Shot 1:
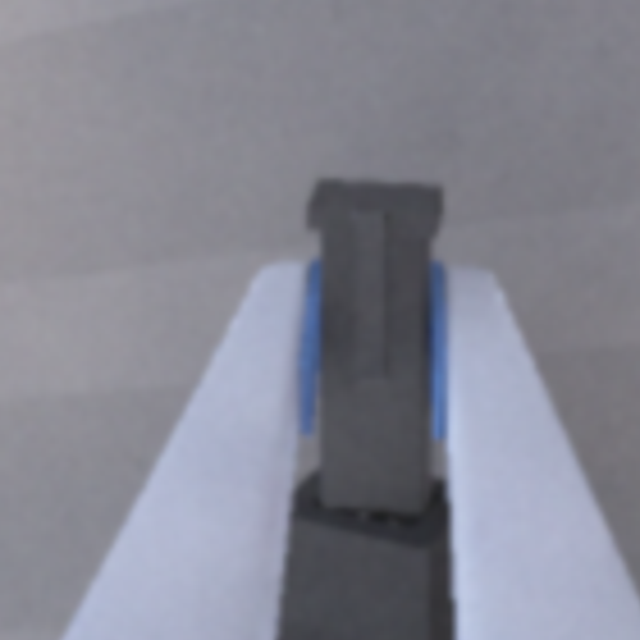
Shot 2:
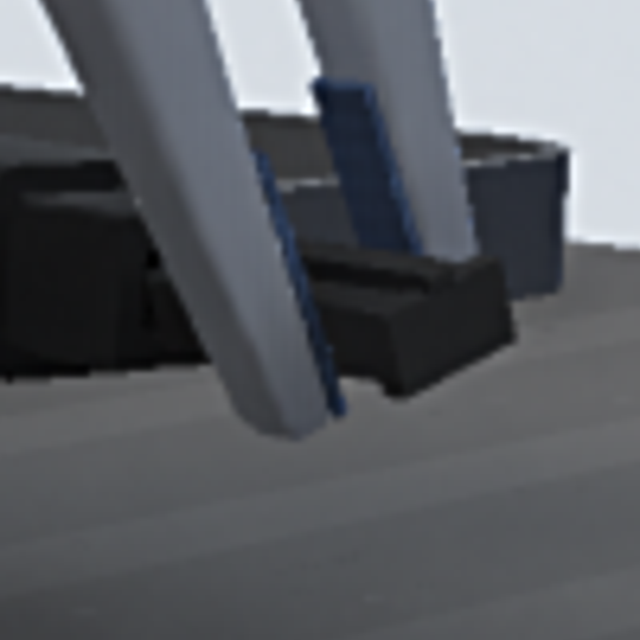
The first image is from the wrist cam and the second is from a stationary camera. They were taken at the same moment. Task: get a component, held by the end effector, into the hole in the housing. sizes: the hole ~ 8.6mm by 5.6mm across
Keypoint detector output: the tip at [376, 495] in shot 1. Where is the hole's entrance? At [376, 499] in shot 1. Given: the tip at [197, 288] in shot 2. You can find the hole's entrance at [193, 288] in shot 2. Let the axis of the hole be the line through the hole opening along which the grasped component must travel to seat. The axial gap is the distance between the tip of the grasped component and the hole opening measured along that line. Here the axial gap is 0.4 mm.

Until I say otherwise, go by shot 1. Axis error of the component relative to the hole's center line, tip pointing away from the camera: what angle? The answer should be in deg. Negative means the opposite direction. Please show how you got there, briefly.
Tip at [376, 495]
20 mm back along its center line: [376, 239]
If it were straight, that would be at [365, 236]
The difference has a component of 3.8 px closer to the camera
At about 4.77 px/mm, that's 3.8 / 4.77 = 0.8 mm
Its tail end leans asin(0.8 / 20) = 2° that way, so its tip points farther from the camera
So: +2
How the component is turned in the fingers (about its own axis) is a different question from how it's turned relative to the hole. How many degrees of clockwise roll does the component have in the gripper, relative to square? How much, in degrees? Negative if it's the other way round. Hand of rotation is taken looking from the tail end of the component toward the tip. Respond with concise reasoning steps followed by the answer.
Across its tip, its midline runs from [324, 490] to [429, 499]
Square in the fingers, that would run from [323, 493] to [429, 496]
So it's rolled about 6° clockwise
So: +6
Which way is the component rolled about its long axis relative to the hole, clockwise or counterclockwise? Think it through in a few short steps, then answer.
Across its tip, its midline runs from [324, 490] to [429, 499]
Matched to the hole, that would run from [329, 481] to [424, 509]
So it's rolled about 19° counterclockwise
So: Counterclockwise
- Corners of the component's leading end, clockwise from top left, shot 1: [328, 473], [432, 482], [426, 517], [319, 508]
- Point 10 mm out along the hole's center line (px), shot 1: [371, 370]
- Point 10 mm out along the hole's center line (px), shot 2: [305, 307]
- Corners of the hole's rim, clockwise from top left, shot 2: [146, 247], [244, 241], [239, 328], [141, 336]
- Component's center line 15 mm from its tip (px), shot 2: [357, 313]
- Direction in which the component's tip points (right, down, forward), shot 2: [-0.56, -0.18, 0.81]
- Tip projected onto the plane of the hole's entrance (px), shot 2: [193, 287]
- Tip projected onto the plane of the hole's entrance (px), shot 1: [376, 500]
